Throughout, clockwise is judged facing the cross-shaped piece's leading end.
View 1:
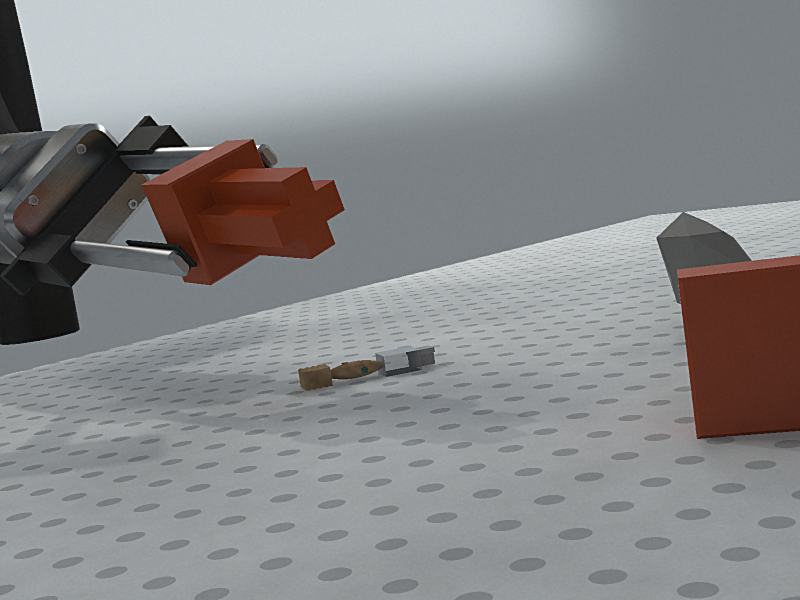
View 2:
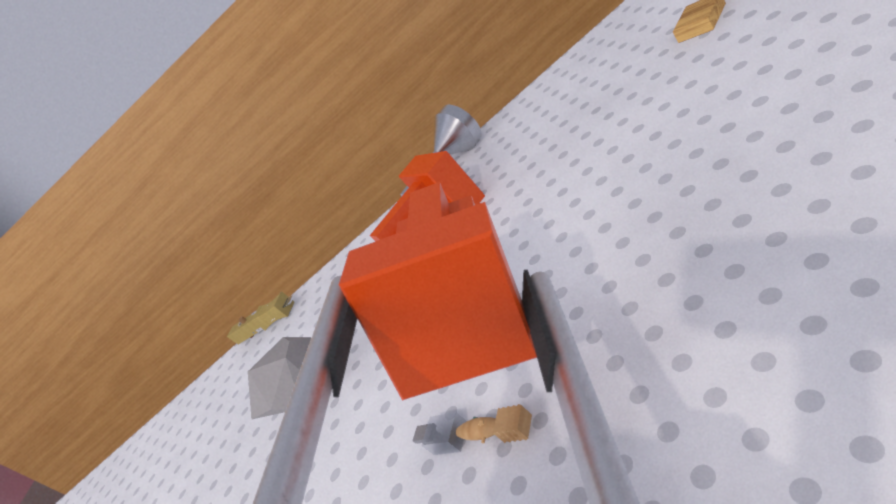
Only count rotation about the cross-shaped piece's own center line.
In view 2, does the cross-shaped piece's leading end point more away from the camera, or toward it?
Away
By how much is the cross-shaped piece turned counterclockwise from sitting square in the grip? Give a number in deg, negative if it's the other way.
-20
